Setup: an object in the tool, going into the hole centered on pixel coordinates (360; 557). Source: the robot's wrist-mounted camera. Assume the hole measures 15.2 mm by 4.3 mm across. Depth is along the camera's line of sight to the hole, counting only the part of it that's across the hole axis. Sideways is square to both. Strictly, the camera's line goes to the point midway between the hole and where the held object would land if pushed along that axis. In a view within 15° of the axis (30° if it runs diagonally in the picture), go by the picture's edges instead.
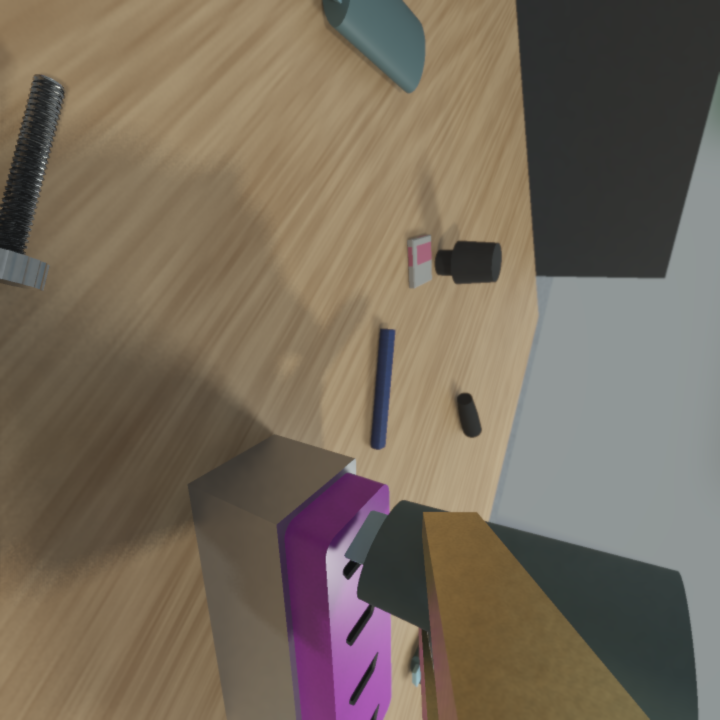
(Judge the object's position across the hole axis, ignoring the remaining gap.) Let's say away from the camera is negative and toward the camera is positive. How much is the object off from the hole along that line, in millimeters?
+9.7 mm
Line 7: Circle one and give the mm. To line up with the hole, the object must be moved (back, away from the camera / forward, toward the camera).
Back, away from the camera, 9.7 mm
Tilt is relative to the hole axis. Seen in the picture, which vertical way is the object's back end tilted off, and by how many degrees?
Up, 3°
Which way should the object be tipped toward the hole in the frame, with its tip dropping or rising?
rising
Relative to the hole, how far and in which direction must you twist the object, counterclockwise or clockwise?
Twist it 14° clockwise.
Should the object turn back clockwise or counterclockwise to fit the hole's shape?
clockwise
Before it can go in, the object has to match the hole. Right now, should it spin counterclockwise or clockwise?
clockwise
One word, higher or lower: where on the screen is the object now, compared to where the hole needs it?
higher
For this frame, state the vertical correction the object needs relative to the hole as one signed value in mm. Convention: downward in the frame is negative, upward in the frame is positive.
-4.4 mm
